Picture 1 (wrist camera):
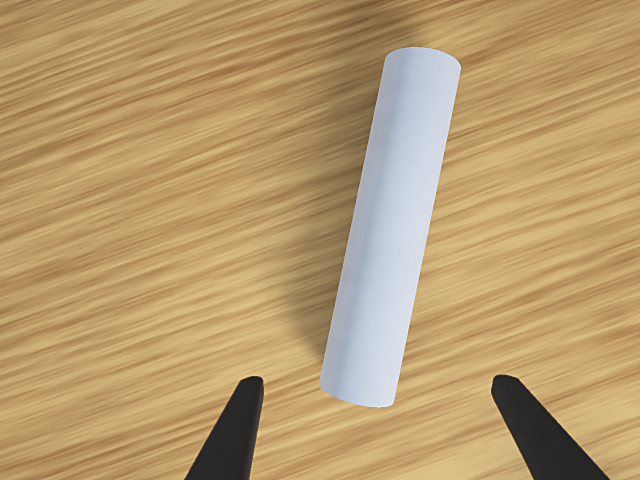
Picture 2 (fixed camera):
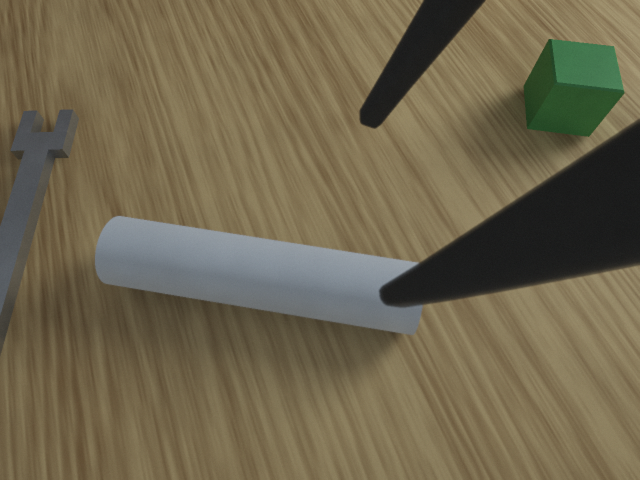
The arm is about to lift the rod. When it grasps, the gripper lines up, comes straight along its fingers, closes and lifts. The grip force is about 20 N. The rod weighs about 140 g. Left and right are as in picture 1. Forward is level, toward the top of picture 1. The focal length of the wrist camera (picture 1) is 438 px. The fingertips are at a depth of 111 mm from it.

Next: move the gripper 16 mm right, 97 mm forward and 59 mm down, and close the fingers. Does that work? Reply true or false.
false

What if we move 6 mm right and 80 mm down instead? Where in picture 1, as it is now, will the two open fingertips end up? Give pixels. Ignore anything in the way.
[303, 328] and [435, 327]

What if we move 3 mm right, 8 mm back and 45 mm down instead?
[288, 368] and [451, 367]
